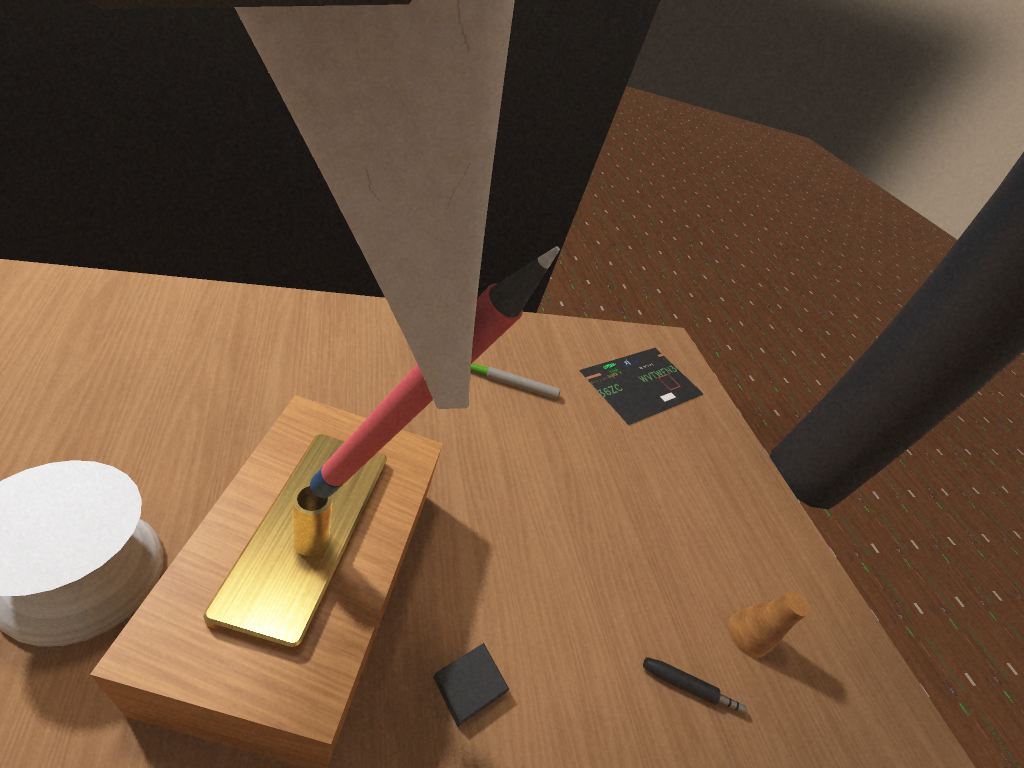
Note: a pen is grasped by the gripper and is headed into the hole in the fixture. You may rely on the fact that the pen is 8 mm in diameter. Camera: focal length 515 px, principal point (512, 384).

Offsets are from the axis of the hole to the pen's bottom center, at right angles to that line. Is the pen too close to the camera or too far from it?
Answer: Too close
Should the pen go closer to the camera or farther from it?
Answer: Farther
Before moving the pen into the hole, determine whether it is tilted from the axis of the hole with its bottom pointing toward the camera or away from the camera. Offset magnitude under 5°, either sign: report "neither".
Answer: away
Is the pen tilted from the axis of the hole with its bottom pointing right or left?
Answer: left
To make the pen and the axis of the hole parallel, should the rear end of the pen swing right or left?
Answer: left
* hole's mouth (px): (312, 498)
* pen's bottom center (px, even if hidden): (322, 486)
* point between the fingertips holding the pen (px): (456, 369)
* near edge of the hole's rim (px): (312, 510)
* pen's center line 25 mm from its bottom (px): (353, 454)
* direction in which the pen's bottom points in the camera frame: [-0.58, 0.48, 0.66]
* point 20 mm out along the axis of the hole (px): (314, 460)
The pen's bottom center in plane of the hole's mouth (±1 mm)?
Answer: no
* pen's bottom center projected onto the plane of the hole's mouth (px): (321, 500)
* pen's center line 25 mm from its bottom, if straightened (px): (325, 434)
